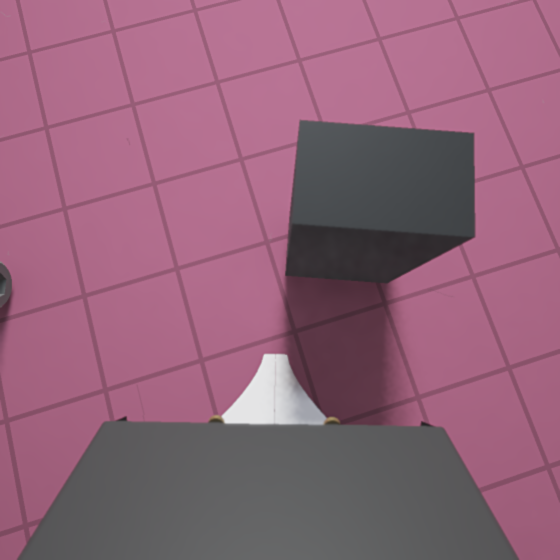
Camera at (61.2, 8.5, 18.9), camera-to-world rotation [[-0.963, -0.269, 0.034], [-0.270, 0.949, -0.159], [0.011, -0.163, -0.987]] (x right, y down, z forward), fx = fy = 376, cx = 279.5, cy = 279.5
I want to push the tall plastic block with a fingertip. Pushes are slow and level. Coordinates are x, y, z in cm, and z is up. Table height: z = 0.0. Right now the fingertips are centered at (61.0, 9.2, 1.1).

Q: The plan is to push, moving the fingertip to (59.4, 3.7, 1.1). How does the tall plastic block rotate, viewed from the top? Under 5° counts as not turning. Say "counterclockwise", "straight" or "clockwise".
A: straight

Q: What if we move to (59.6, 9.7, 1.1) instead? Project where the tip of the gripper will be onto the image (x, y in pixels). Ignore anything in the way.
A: (302, 377)

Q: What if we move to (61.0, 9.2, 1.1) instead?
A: (275, 358)
